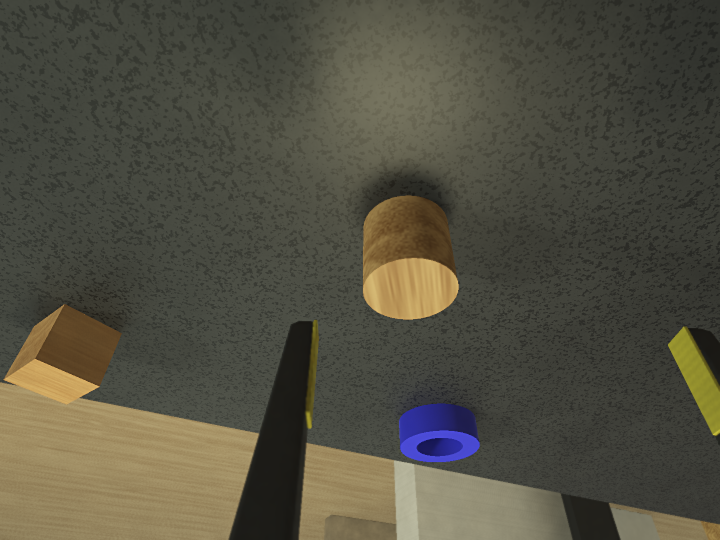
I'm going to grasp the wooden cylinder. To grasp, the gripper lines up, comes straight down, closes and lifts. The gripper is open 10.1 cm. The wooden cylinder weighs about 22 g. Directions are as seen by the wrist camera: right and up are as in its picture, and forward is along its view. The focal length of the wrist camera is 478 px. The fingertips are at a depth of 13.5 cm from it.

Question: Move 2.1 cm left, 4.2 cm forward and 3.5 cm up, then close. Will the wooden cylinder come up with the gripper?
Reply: No

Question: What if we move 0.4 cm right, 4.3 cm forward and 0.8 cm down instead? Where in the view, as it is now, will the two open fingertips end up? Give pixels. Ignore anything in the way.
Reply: (340, 335) and (610, 340)

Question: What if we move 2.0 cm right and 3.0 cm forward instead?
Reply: (383, 318) and (675, 323)
